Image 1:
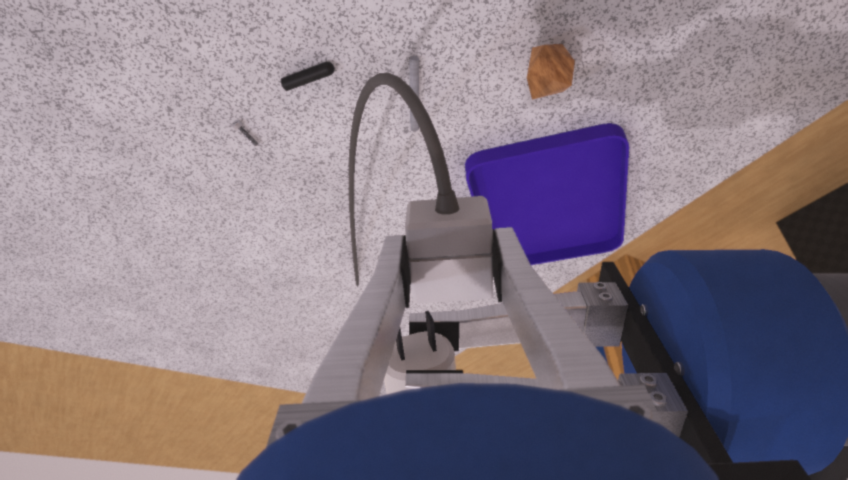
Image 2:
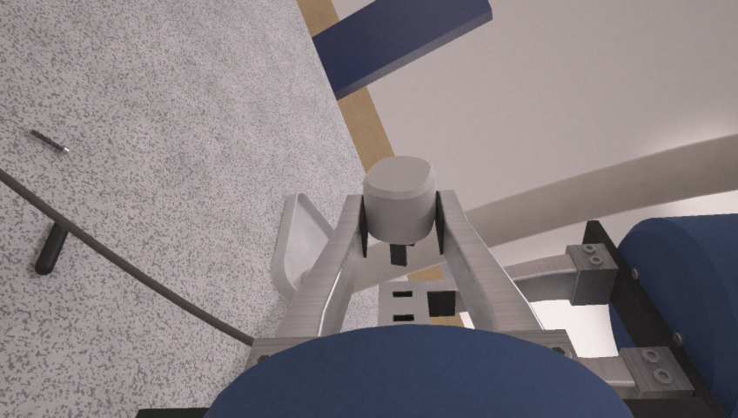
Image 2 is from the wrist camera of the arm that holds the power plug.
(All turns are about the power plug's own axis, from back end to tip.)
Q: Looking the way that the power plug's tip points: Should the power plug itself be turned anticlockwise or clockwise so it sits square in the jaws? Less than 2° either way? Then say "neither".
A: Anticlockwise
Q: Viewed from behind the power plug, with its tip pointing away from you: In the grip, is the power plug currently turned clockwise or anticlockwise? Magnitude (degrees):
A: Clockwise, 17°
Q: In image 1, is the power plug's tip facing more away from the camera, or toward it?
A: Toward
